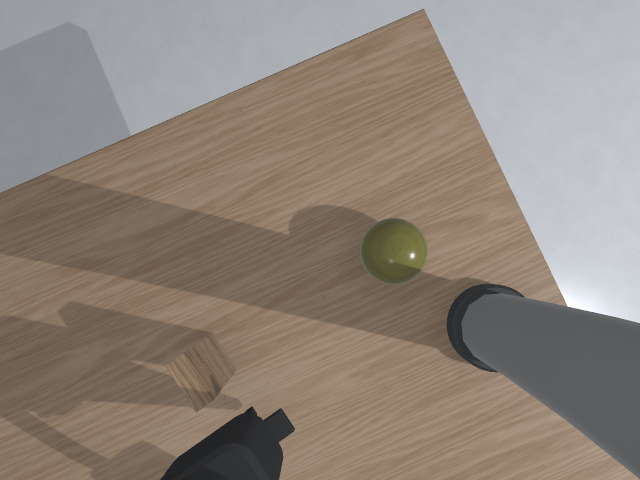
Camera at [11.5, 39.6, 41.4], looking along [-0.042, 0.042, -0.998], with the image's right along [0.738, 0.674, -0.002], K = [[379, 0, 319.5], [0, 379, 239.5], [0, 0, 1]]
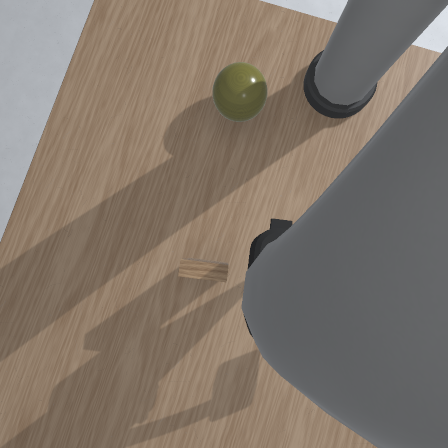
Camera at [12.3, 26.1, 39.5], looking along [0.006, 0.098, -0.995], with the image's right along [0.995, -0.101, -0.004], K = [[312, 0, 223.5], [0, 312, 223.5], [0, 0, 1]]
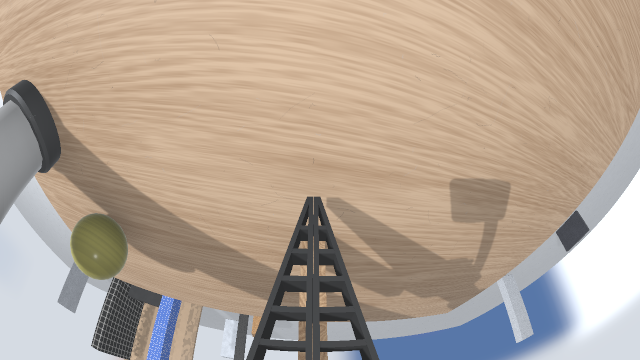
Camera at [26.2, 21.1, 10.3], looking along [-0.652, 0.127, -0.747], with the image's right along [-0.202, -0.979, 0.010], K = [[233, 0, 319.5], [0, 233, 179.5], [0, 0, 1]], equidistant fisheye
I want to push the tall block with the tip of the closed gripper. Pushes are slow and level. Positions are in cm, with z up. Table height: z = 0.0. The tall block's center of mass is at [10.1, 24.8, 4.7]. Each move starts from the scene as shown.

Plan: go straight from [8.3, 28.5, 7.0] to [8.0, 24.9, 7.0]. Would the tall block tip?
Yes

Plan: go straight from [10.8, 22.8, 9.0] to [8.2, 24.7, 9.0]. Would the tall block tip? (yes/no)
yes
